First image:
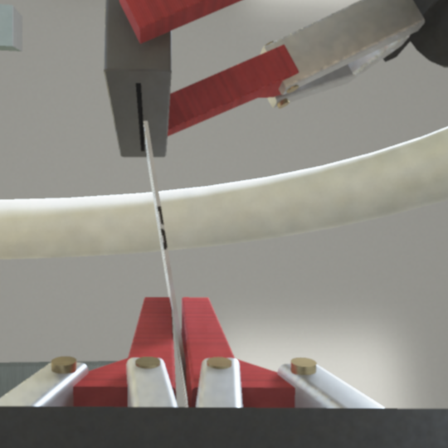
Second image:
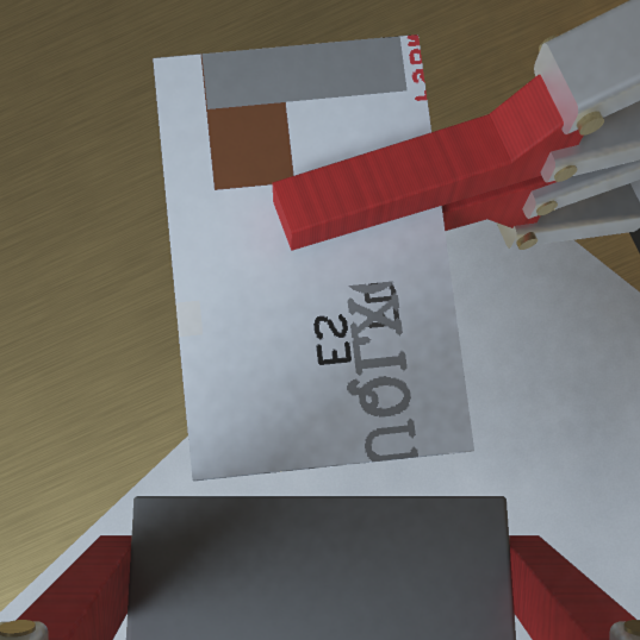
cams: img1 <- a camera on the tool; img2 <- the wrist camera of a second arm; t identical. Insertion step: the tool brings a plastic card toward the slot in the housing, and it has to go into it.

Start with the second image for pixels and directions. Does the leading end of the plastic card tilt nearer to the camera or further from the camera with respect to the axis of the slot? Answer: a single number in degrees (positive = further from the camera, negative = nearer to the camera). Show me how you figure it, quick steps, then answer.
Leading end at (334, 466)
50 mm back along its center line: (305, 216)
If it were straight, that would be at (331, 232)
The difference has a component of 20.5 px nearer to the camera
At about 2.51 px/mm, that's 20.5 / 2.51 = 8.2 mm
Its back end leans asin(8.2 / 50) = 9° that way, so its leading end points further from the camera
=> +9
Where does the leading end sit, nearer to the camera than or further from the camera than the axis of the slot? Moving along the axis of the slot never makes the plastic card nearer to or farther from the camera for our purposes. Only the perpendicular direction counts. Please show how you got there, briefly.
The second image: leading end at (334, 466), slot at (319, 503)
The first image: leading end at (147, 143), slot at (141, 122)
Let g be the gap along the axis, d the offset away from the second image's camera, and s the offset to the right in the second image
s ≈ 2.9 mm
In the second image it looks 7.1 mm out along the axis: 0.98 g - 0.2 d = 7.1
In the first image it looks 1.8 mm across the axis (right is positive): -1.0 d + 0.01 s = 1.8
Solving: g = 6.9 mm, d = -1.8 mm
=> nearer
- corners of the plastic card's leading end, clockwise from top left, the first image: (143, 121), (147, 121), (150, 159), (147, 160)
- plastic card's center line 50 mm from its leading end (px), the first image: (176, 330)
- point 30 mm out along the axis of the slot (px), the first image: (139, 230)
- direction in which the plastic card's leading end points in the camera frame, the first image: [-0.15, -0.98, 0.09]
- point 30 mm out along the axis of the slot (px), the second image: (318, 356)
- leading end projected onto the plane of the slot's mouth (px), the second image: (334, 501)
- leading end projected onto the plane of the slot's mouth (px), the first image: (147, 119)
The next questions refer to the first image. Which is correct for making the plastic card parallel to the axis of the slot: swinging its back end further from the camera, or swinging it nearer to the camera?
nearer
